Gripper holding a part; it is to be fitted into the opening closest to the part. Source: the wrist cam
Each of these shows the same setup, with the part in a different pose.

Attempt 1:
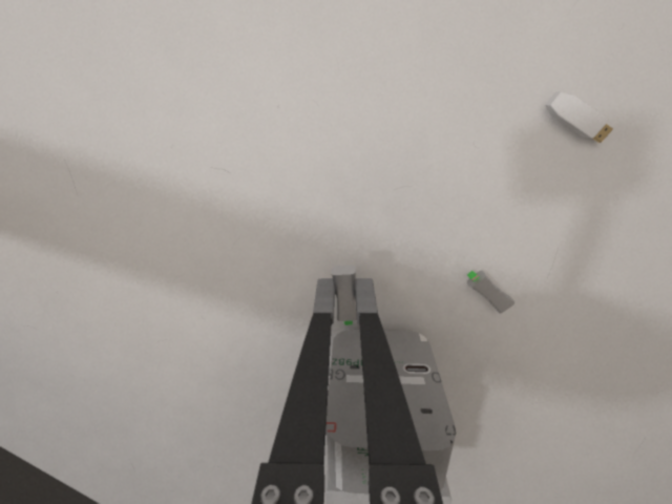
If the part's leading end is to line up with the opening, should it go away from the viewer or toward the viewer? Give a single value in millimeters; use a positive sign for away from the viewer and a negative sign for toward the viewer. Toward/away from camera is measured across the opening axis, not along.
-6.2
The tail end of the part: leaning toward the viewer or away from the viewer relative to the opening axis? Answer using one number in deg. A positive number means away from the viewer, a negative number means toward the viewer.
-2
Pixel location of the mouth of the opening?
[354, 366]
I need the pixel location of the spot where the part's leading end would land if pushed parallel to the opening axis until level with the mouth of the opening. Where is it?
[348, 358]

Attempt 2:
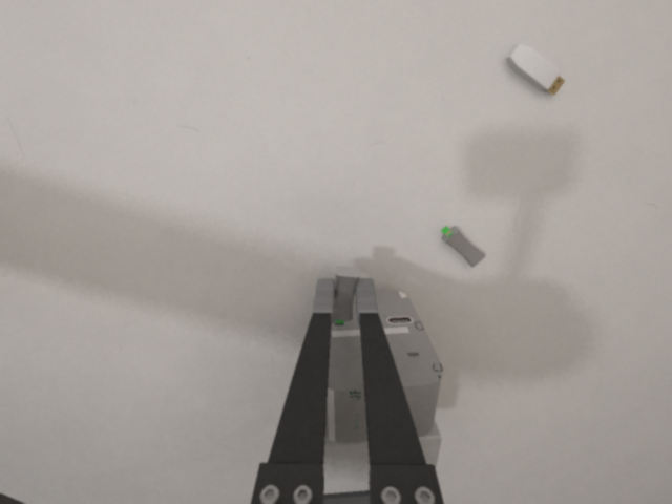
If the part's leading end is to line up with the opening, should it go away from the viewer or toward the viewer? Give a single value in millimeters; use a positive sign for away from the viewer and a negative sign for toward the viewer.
2.9
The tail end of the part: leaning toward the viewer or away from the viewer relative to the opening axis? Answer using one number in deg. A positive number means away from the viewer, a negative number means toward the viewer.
-6
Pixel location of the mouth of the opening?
[339, 323]
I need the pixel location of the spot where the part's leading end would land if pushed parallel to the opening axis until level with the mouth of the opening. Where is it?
[340, 327]

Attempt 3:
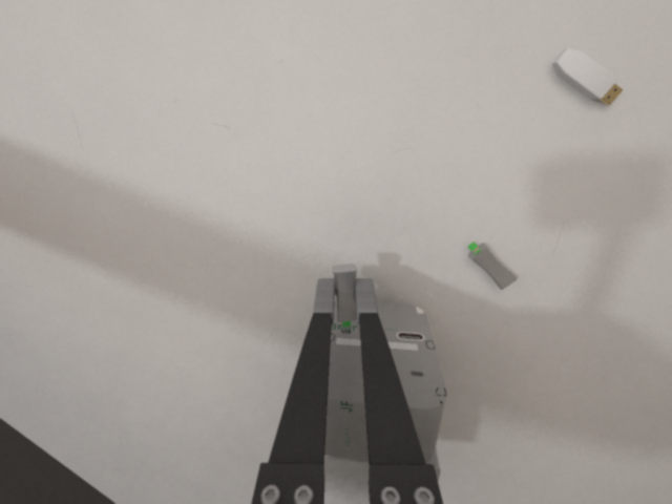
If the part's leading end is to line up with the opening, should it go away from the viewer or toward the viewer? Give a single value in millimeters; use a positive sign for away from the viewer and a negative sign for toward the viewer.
0.0
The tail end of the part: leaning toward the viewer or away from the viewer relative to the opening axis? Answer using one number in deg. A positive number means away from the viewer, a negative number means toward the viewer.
0
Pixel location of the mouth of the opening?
[346, 331]
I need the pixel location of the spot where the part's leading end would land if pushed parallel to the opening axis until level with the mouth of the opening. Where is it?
[346, 331]

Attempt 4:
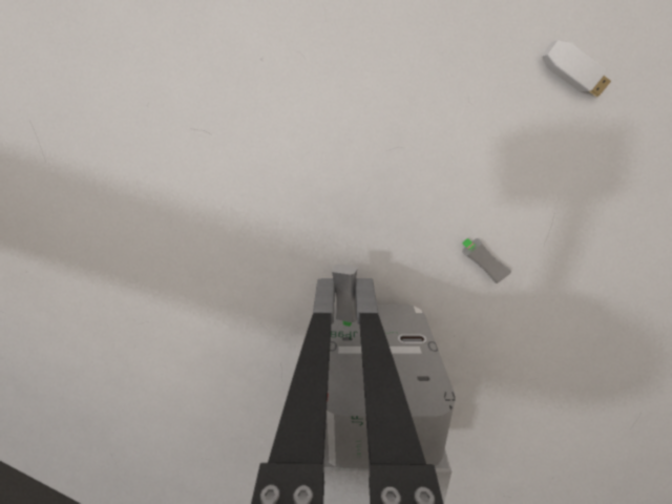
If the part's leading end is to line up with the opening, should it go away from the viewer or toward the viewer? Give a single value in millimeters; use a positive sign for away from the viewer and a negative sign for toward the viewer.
-5.7
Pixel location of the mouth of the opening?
[347, 338]
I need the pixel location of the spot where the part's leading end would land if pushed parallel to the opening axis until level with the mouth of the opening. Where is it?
[347, 331]

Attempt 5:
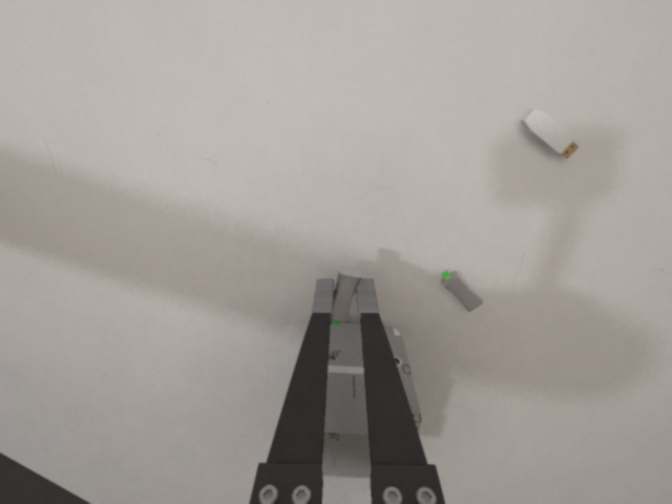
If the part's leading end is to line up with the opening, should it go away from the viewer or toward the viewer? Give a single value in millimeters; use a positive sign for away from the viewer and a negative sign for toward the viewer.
0.8
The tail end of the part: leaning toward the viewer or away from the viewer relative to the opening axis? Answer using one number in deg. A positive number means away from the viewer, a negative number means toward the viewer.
-3
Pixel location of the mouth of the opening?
[330, 357]
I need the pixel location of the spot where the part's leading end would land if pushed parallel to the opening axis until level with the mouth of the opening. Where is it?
[333, 358]

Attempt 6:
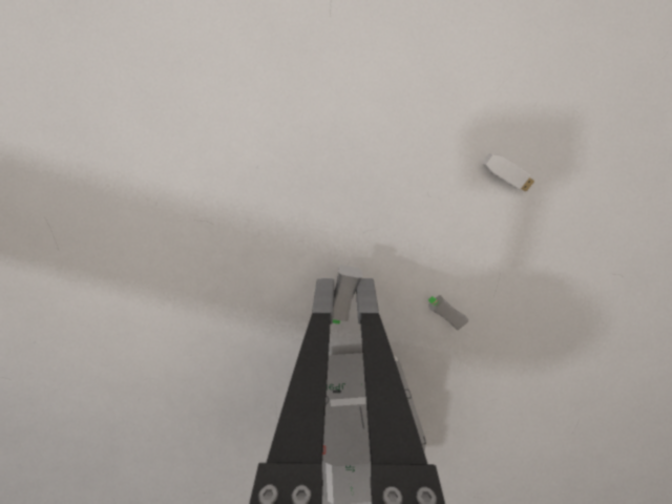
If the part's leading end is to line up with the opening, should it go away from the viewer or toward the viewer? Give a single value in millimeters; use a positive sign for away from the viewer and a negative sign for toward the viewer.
2.9
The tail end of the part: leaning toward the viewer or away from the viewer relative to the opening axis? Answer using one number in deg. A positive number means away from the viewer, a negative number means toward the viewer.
-5
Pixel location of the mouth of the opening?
[337, 391]
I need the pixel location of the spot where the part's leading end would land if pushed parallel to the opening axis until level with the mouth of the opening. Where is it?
[337, 394]

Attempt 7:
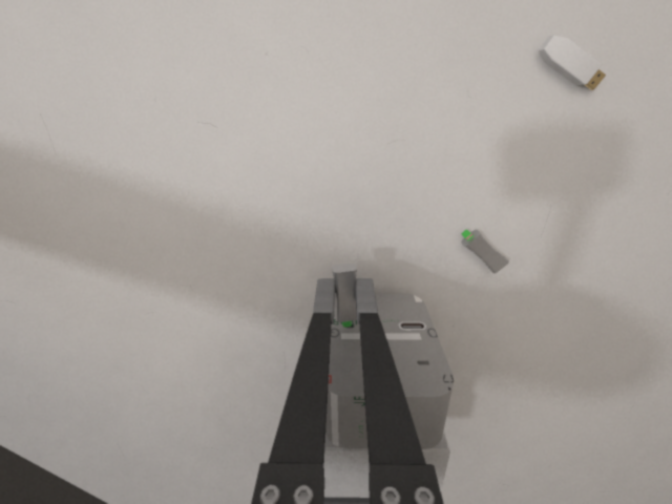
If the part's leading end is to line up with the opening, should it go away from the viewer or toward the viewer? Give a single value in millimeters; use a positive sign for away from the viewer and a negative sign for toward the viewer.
3.1
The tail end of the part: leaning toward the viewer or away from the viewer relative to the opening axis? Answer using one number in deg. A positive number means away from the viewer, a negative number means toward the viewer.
3
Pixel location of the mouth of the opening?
[349, 325]
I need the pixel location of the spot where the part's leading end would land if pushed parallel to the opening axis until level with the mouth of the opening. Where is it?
[346, 329]

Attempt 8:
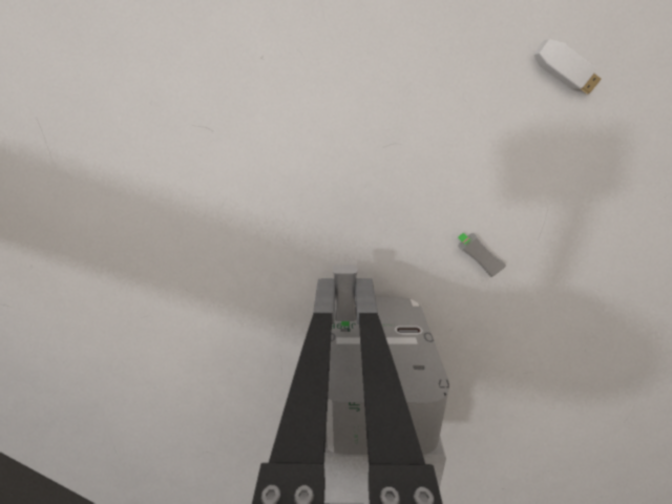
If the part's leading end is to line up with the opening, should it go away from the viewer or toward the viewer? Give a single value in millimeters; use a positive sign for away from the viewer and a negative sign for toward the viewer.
0.0
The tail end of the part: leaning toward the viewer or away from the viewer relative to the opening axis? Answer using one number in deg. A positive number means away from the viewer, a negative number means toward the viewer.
0
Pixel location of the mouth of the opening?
[345, 330]
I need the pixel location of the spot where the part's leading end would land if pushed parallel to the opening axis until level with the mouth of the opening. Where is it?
[345, 330]
